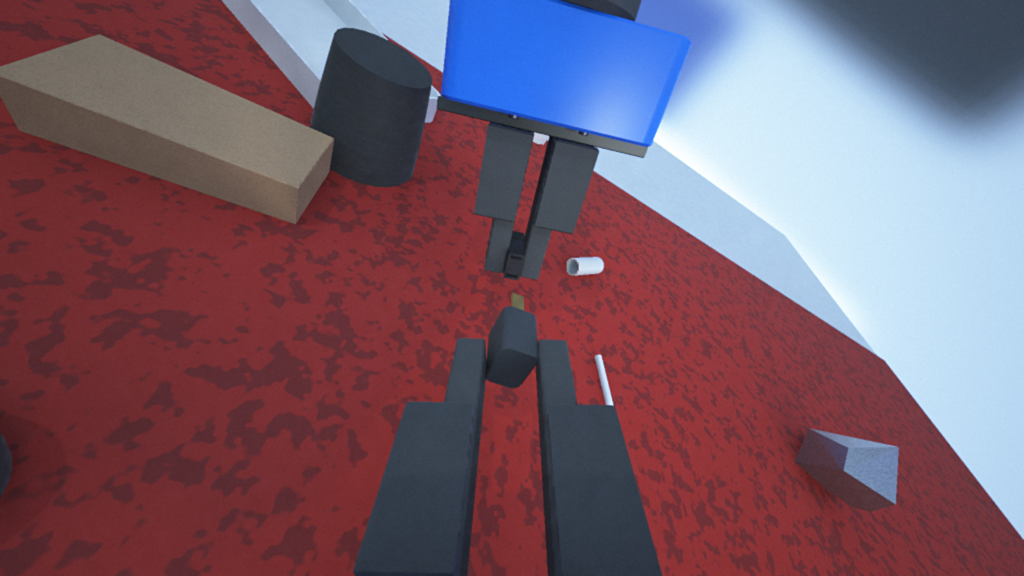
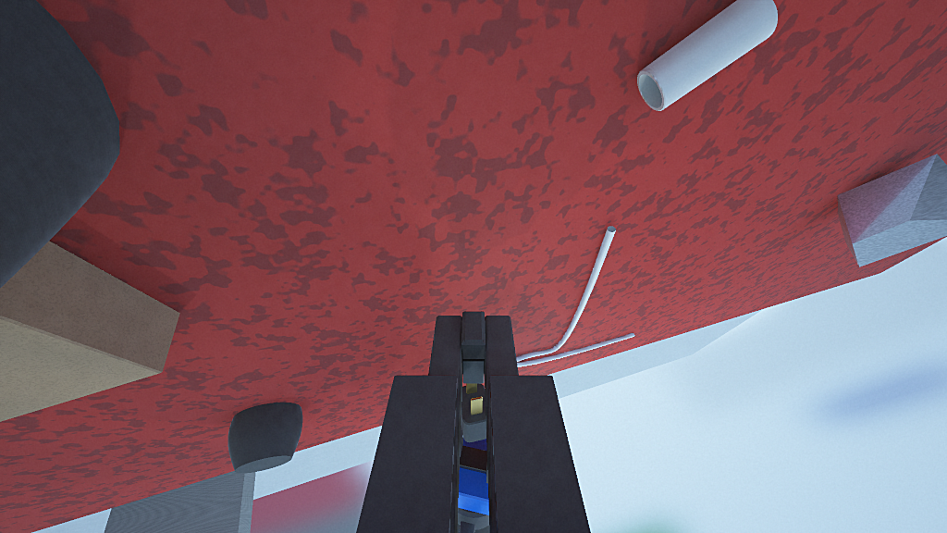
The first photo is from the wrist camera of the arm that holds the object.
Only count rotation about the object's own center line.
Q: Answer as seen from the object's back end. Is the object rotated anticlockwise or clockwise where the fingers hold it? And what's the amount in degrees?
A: 23.7 degrees clockwise

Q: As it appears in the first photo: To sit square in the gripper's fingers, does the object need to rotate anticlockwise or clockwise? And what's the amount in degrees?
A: 23.7 degrees anticlockwise

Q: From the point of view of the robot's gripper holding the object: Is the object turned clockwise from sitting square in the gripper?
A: Yes

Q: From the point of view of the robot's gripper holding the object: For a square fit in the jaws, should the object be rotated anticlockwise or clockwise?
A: Anticlockwise

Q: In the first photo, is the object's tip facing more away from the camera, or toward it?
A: Away
